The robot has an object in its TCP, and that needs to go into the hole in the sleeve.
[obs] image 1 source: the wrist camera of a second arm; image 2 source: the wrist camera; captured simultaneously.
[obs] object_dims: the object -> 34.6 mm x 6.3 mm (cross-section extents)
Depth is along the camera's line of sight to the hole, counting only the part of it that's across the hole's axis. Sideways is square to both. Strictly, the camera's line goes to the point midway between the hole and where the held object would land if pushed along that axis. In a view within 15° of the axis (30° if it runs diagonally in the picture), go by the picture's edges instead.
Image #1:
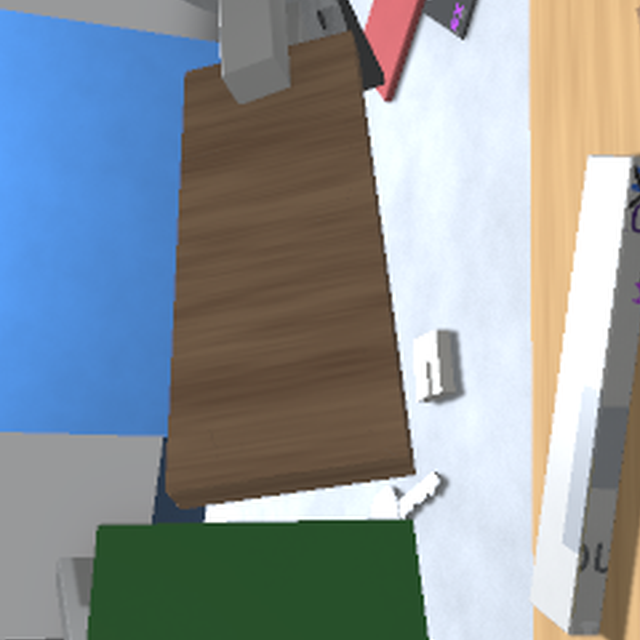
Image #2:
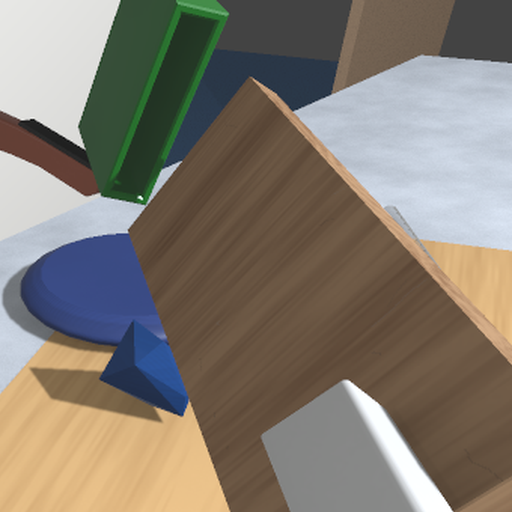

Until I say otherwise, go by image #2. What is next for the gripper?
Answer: Turn the object 16° counterclockwise, as seen from its back end. Move the object 1 mm left and 9 mm to the near side. Then guide it straight in.
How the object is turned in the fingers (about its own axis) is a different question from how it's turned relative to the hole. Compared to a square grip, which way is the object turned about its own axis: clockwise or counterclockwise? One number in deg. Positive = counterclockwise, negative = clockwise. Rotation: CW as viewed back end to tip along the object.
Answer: 8
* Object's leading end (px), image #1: (289, 484)
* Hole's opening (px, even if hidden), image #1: (255, 537)
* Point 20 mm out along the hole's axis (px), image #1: (253, 397)
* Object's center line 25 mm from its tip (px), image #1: (282, 334)
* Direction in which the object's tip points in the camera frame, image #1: [0.02, 0.75, -0.66]
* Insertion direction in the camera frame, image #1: [0.02, 0.75, -0.66]
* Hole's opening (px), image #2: (160, 113)
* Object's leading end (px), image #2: (196, 166)
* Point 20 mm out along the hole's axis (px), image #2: (184, 156)
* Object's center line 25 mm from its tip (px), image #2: (233, 230)
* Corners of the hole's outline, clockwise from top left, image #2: (181, 14), (216, 22), (141, 197), (112, 191)
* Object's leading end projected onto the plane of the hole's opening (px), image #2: (183, 144)
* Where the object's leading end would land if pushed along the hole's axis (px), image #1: (292, 558)
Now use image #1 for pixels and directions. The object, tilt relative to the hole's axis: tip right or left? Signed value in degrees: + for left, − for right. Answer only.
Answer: 0
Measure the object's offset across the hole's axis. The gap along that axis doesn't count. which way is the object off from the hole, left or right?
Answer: right
